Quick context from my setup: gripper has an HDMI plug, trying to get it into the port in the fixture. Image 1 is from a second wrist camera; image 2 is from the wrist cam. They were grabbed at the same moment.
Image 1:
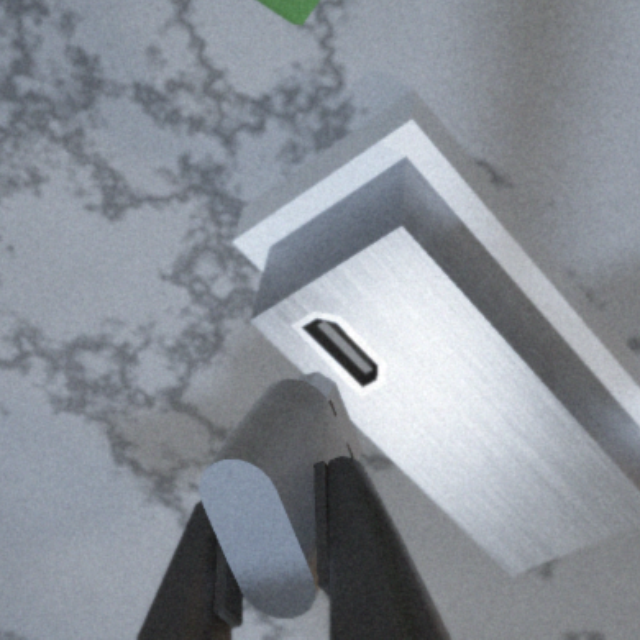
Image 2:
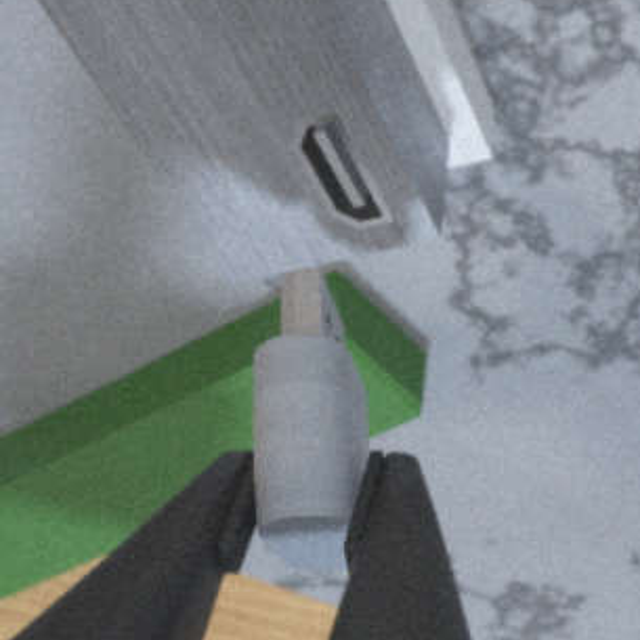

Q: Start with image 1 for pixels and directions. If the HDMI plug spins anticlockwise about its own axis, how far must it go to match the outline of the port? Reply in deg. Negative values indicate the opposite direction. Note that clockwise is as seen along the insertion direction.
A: 15

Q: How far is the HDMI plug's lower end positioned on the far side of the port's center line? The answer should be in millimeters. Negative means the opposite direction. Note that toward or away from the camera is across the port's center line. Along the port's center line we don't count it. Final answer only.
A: -3.2

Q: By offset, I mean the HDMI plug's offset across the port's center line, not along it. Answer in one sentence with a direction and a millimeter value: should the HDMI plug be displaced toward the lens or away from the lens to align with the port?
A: It should be displaced 3.2 mm away from the lens.

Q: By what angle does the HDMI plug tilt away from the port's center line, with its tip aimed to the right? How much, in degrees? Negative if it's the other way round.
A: 13

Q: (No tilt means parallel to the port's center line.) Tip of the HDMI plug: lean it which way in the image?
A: Left

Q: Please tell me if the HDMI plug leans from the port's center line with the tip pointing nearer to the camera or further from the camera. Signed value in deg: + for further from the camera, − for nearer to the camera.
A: 14
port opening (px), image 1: x=345, y=351
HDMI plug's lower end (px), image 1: x=334, y=418
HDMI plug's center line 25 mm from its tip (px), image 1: x=268, y=523
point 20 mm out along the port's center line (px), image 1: x=332, y=448
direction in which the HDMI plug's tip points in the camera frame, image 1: [0.34, -0.30, 0.89]
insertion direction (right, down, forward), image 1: [0.13, -0.55, 0.82]
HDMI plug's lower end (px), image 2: x=311, y=299
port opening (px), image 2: x=338, y=175
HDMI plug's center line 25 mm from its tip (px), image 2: x=316, y=514
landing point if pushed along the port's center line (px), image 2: x=331, y=194
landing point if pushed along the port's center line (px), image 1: x=345, y=334
